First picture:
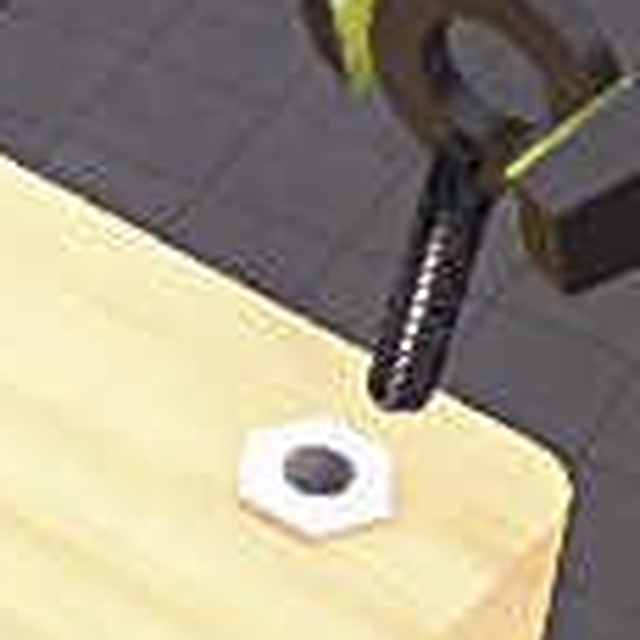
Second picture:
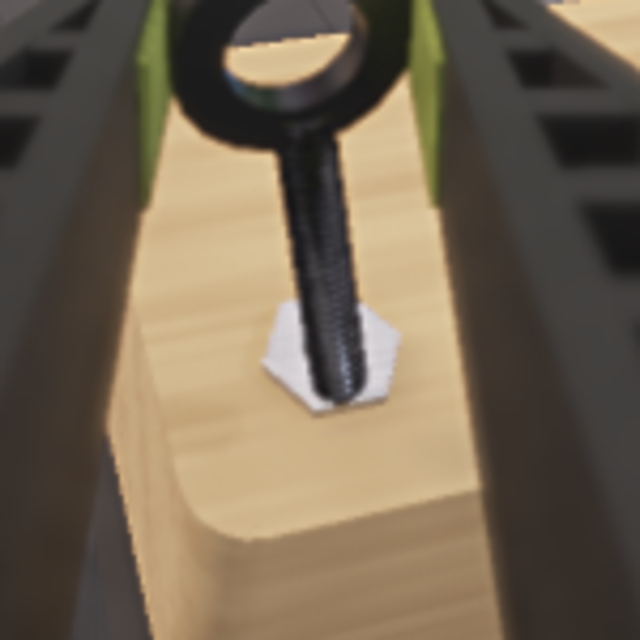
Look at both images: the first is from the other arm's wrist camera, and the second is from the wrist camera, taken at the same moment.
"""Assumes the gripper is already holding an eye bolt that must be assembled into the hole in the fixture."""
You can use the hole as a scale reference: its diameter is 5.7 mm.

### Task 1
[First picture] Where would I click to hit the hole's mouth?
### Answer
(317, 470)
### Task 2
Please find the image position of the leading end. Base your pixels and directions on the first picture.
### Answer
(399, 389)
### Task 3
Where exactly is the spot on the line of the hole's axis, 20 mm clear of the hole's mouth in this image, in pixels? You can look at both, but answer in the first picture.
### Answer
(347, 255)
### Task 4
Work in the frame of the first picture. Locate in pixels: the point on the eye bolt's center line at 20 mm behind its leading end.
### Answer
(452, 216)
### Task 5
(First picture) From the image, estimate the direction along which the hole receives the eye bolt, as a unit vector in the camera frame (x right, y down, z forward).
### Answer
[-0.07, 0.71, 0.70]
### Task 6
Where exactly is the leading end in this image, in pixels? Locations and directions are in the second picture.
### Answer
(339, 381)
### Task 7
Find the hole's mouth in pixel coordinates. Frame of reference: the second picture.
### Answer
(332, 344)
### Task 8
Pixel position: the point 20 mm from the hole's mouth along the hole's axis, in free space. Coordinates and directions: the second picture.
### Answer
(360, 184)
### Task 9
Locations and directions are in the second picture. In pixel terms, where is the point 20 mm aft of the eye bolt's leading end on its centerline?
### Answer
(313, 196)
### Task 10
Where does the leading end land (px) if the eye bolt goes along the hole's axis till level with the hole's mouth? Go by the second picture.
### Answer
(333, 415)
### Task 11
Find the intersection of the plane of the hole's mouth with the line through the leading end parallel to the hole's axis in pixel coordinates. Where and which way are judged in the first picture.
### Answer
(391, 436)
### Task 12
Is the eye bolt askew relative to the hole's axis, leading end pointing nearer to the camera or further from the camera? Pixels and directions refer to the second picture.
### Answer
Nearer
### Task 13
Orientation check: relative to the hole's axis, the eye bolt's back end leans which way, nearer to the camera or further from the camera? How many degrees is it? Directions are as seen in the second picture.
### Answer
3° further
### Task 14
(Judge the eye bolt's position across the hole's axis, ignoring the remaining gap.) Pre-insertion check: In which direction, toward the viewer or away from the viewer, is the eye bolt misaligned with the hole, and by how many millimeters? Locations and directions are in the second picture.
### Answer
Toward the viewer, 6.7 mm
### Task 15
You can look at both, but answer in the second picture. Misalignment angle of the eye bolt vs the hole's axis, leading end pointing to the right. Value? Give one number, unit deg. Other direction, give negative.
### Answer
12
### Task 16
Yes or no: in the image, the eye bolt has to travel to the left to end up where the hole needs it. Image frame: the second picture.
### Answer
Yes
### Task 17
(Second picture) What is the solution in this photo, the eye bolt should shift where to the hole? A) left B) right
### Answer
A
